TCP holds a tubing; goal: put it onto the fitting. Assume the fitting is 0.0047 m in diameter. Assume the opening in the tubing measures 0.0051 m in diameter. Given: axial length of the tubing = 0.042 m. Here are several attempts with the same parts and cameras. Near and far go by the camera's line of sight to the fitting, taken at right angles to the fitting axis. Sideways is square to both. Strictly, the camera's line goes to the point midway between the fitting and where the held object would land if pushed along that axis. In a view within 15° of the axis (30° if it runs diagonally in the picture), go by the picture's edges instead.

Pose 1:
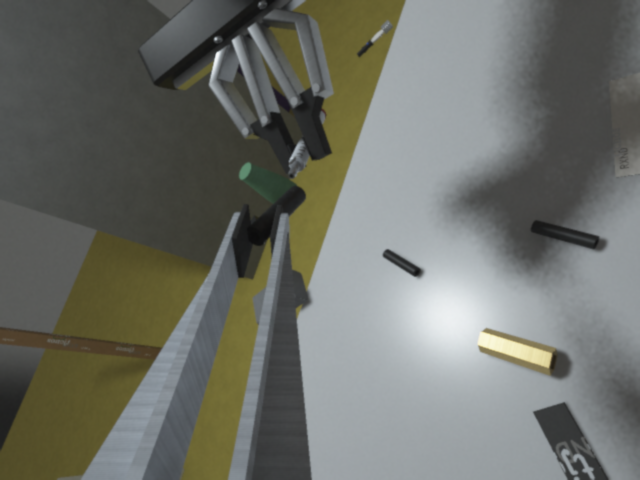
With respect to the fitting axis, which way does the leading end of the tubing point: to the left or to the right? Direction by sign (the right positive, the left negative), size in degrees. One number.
15
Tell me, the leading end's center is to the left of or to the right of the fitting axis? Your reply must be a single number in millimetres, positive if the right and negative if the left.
6.9
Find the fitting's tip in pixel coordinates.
(291, 176)
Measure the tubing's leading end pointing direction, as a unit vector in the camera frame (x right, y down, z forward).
[0.41, -0.55, 0.73]

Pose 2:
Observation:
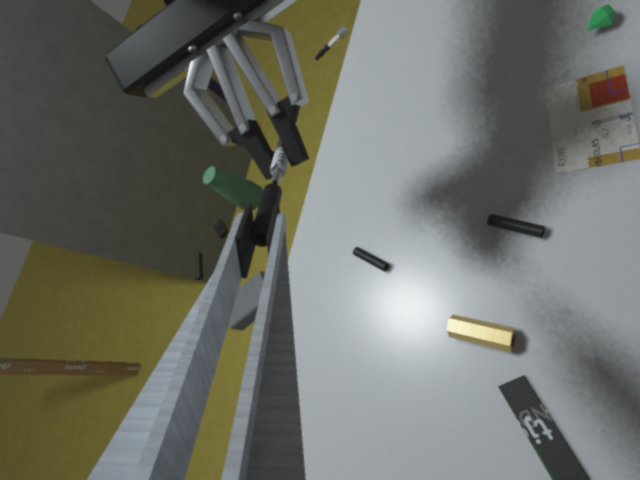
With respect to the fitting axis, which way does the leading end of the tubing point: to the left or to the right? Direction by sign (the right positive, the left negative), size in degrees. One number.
0
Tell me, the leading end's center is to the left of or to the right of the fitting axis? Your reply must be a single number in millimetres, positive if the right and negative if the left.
0.0
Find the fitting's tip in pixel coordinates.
(275, 182)
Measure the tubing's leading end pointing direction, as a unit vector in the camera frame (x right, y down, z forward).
[0.02, -0.60, 0.80]

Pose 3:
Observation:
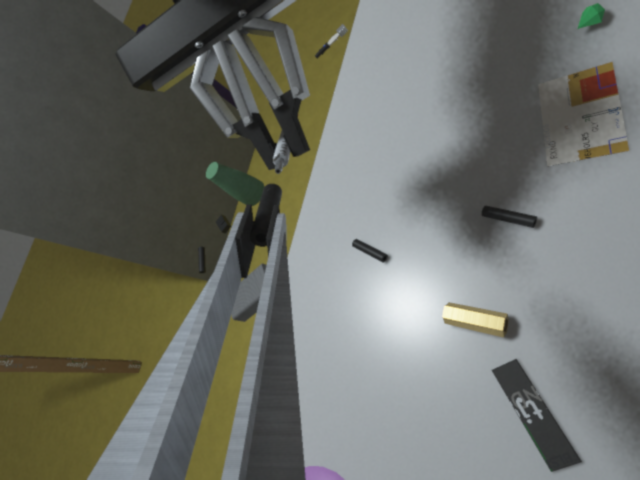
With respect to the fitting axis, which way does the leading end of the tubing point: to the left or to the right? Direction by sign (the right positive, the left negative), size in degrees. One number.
0
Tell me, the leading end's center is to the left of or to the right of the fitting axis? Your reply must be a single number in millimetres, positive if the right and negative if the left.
0.0
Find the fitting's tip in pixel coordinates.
(277, 171)
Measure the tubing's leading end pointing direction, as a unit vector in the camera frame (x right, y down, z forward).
[0.02, -0.60, 0.80]

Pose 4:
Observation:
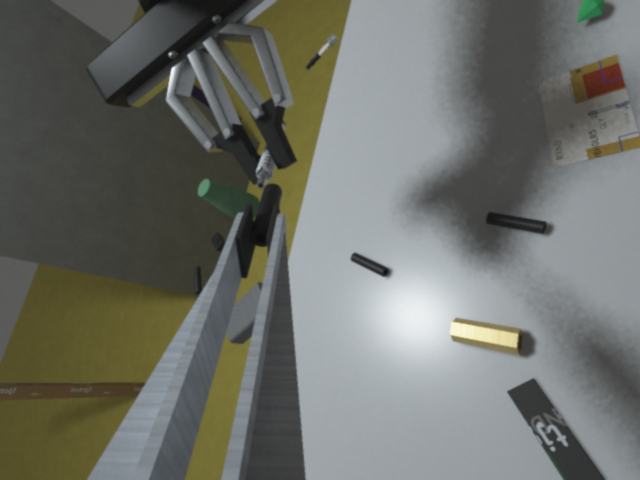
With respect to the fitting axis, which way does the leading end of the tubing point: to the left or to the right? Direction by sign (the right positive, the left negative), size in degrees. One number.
0
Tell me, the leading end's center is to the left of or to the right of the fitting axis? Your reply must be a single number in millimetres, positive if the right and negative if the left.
7.2
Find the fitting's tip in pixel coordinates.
(260, 185)
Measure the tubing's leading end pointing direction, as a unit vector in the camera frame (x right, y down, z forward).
[0.02, -0.60, 0.80]

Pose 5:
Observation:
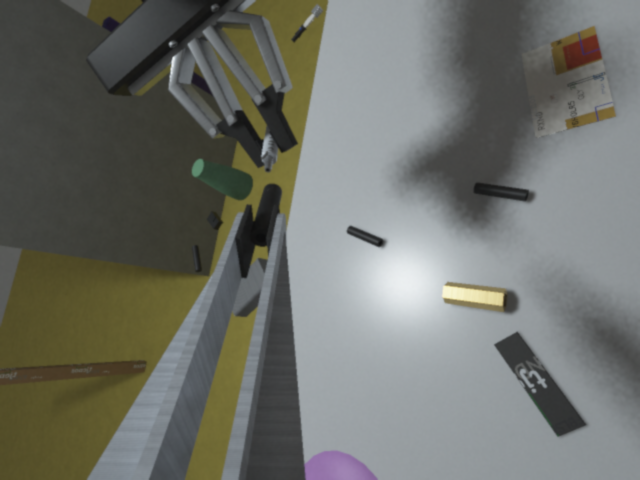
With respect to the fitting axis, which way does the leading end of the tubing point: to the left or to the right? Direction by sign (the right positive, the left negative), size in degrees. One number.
5
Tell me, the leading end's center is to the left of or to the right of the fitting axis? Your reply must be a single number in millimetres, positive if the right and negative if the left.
4.0
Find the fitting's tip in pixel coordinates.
(267, 169)
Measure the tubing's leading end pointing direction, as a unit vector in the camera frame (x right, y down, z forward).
[0.02, -0.60, 0.80]

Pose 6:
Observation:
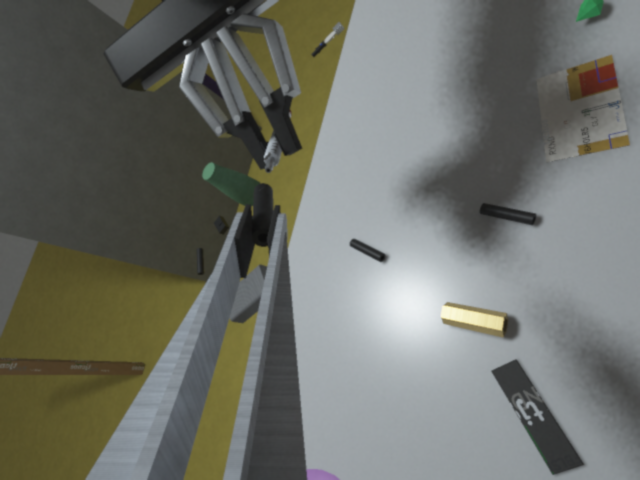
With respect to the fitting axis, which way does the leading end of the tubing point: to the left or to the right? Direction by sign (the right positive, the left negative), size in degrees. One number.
-8
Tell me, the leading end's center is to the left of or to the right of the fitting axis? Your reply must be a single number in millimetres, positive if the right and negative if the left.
0.7
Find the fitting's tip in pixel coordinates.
(268, 170)
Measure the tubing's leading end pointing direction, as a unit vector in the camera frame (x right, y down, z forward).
[-0.13, -0.60, 0.79]

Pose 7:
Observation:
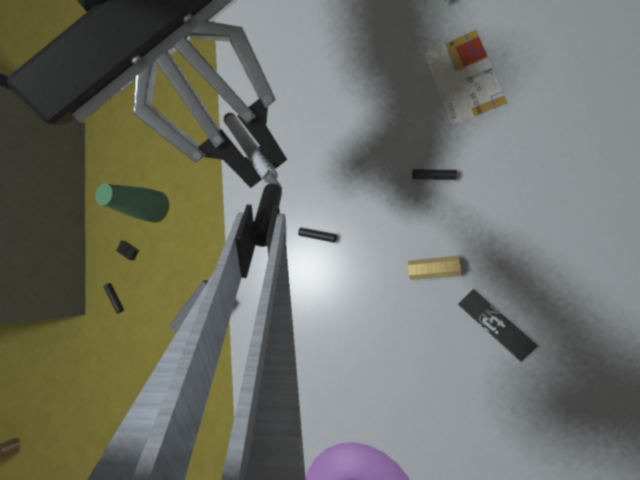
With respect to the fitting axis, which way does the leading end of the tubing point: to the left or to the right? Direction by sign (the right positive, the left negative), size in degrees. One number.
22
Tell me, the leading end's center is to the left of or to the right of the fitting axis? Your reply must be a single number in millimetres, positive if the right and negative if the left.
-3.6
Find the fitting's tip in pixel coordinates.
(279, 189)
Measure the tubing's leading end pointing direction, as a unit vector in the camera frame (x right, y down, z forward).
[0.02, -0.60, 0.80]

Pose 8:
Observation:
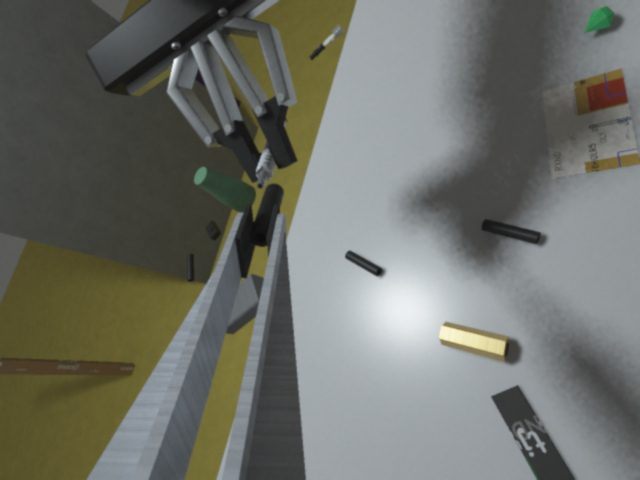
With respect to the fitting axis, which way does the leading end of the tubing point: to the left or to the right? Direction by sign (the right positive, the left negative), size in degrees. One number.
2
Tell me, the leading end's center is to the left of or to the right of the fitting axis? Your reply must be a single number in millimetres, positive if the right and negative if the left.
8.3
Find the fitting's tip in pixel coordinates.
(260, 186)
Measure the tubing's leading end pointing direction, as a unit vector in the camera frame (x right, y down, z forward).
[0.05, -0.60, 0.80]
